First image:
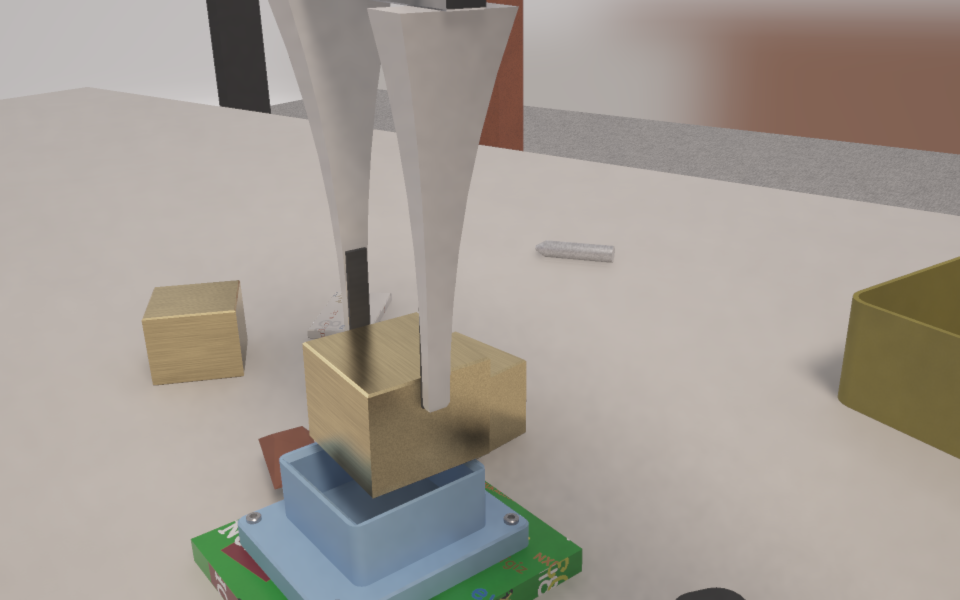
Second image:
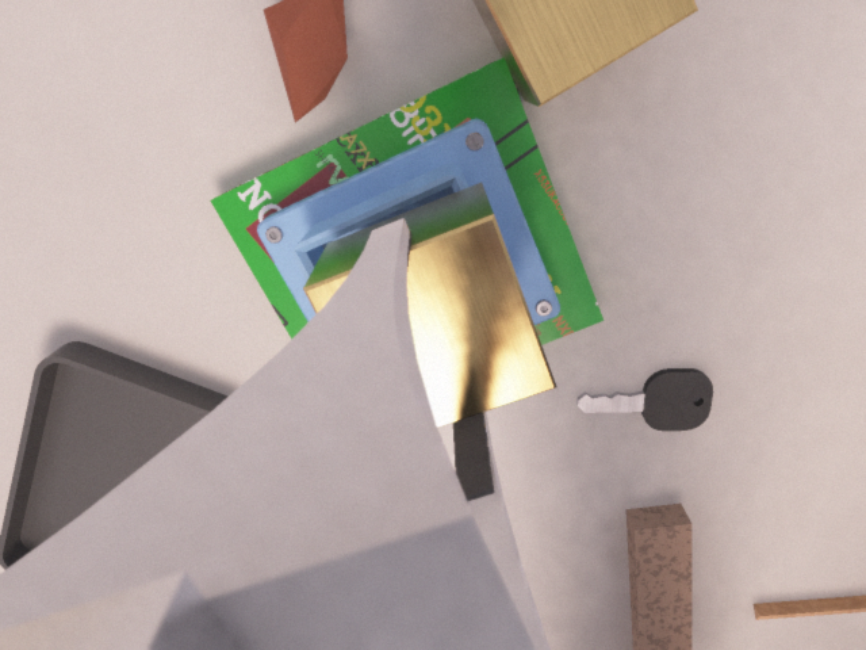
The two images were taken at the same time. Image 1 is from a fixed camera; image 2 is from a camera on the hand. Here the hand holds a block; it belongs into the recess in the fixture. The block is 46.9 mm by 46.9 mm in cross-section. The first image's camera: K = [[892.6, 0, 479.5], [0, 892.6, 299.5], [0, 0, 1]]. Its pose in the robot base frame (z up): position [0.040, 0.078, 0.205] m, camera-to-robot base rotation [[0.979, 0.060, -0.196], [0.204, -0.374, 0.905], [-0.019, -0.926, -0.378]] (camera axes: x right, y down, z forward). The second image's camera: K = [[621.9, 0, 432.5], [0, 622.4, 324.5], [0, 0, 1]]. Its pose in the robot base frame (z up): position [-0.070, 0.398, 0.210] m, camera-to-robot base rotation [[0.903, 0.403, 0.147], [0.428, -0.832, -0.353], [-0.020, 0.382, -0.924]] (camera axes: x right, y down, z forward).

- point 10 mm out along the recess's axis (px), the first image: (379, 438)
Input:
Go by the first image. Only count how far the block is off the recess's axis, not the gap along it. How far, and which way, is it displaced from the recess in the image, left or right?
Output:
6.6 mm right
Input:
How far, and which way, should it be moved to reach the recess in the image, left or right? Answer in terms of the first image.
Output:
6.6 mm left
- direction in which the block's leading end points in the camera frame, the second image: [0.00, -0.40, 0.92]
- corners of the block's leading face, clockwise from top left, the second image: (331, 244), (479, 185), (531, 324), (393, 373)
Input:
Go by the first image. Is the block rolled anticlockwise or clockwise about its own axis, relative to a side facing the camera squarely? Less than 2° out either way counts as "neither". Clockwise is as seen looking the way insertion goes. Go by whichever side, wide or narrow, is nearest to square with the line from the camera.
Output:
anticlockwise
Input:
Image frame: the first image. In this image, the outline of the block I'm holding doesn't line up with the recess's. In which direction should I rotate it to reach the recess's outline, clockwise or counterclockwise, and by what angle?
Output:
Counterclockwise, 2.7°.
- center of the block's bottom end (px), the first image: (398, 446)
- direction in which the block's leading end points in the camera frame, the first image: [-0.01, 0.92, 0.39]
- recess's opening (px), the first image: (380, 462)
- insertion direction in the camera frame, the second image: [0.02, -0.38, 0.92]
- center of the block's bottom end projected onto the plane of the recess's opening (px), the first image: (398, 454)
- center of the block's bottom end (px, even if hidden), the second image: (434, 285)
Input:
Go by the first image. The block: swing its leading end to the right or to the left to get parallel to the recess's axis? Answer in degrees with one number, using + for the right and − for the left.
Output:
+1.3
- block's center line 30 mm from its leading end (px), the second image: (434, 326)
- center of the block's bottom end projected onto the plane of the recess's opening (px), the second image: (434, 281)
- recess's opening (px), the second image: (411, 292)
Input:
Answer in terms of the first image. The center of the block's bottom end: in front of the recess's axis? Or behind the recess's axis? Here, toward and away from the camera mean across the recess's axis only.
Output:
behind
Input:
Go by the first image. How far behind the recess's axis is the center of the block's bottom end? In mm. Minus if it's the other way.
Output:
+4.2
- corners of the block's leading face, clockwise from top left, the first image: (312, 437), (418, 402), (486, 454), (373, 498)
